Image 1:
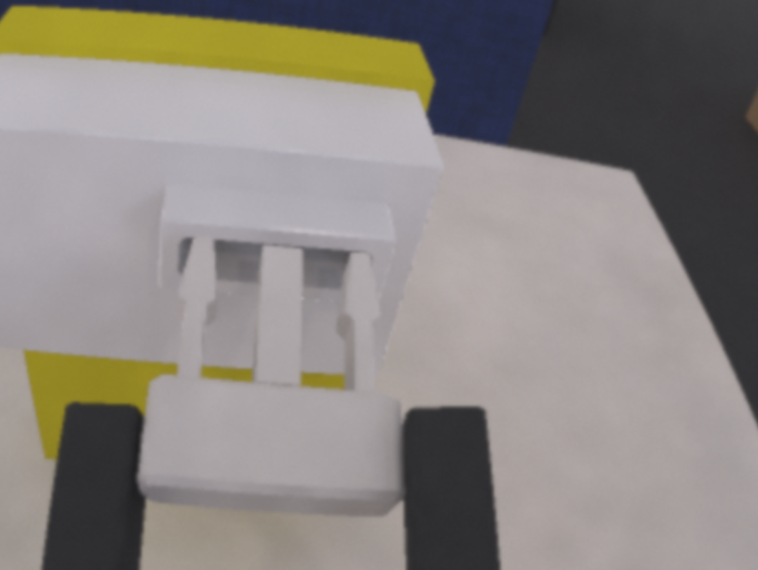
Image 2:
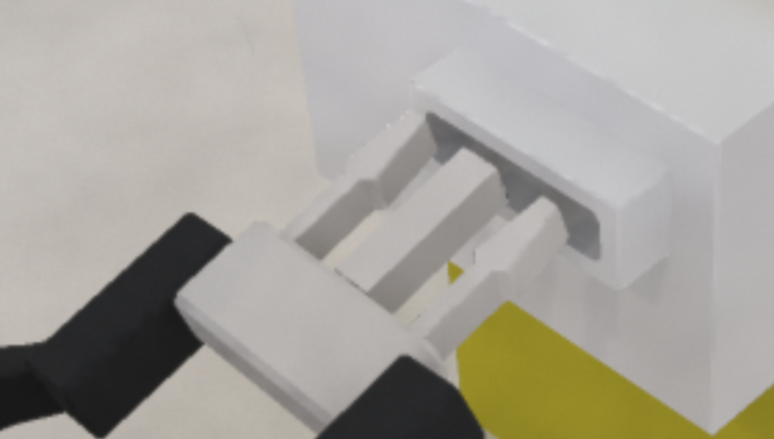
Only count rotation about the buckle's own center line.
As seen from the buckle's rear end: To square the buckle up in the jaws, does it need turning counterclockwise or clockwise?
Counterclockwise
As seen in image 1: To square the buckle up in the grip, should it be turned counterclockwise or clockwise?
Counterclockwise
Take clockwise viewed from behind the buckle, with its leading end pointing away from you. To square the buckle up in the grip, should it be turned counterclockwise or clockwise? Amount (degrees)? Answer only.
Counterclockwise, 10°
